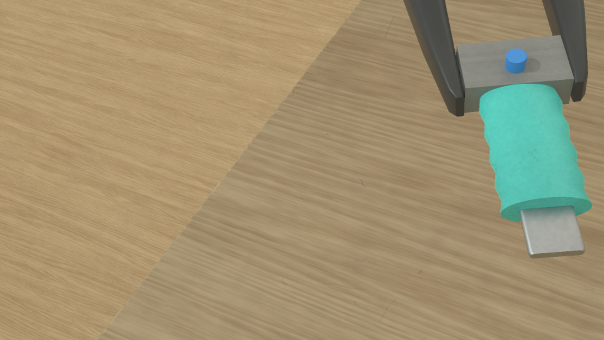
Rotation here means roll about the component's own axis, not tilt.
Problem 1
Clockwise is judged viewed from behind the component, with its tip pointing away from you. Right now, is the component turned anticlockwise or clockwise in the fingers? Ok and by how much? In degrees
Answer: Anticlockwise, 3°
